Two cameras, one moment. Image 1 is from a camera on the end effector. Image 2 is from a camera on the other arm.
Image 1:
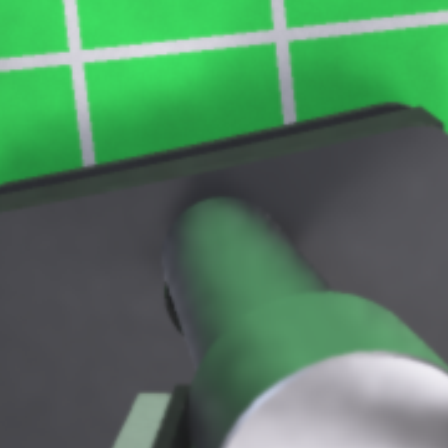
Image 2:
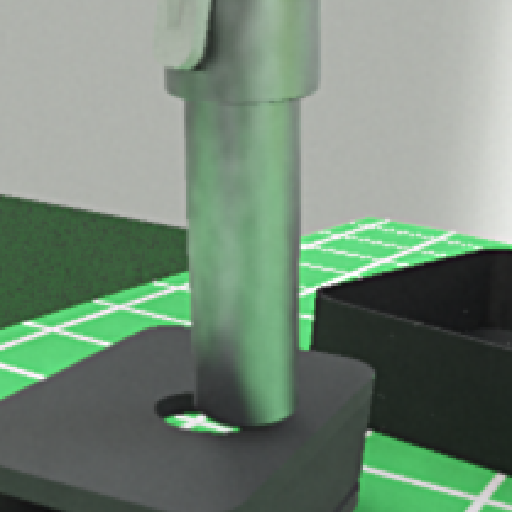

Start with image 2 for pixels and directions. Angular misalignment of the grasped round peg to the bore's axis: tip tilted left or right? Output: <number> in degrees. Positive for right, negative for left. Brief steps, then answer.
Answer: Tip at (246, 406)
50 mm back along its center line: (243, 217)
If it were straight, that would be at (264, 210)
The difference has a component of 20.4 px left
At about 4.22 px/mm, that's 20.4 / 4.22 = 4.8 mm
Its rear end leans asin(4.8 / 50) = 6° that way, so its tip points right
So: 6
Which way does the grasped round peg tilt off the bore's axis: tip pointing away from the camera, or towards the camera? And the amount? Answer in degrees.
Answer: away, 9°
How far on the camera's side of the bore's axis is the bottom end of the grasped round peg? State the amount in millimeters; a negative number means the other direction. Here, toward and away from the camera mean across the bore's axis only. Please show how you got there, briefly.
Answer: Image 2: tip at (246, 406), bore at (208, 411)
Image 1: tip at (221, 254), bore at (227, 295)
Let g be the gap along the axis, d the offset away from image 2's camera, and s the offset to the right in image 2
s ≈ 9.6 mm
In image 2 it looks 1.9 mm out along the axis: 0.94 g + 0.35 d - 0.01 s = 1.9
In image 1 it looks -1.9 mm across the axis (right is positive): -0.79 d - 0.61 s = -1.9
Solving: g = 4.0 mm, d = -5.0 mm
So: 5.0
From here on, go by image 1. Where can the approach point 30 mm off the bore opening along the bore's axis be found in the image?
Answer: (224, 343)
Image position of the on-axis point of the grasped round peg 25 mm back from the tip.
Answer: (241, 288)
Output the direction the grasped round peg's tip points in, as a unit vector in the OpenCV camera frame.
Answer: [-0.16, -0.02, 0.99]
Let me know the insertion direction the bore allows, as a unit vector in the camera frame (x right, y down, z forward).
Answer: [0.02, -0.02, 1.00]
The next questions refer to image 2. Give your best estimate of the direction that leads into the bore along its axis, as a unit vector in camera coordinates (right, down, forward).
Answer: [-0.10, 0.95, 0.29]
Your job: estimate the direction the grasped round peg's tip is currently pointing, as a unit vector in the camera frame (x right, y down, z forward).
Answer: [0.00, 0.90, 0.43]
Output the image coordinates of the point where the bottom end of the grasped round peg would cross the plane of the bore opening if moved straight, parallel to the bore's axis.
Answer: (245, 421)
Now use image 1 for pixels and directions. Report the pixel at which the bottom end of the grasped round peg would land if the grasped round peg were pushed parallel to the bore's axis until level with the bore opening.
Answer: (222, 249)
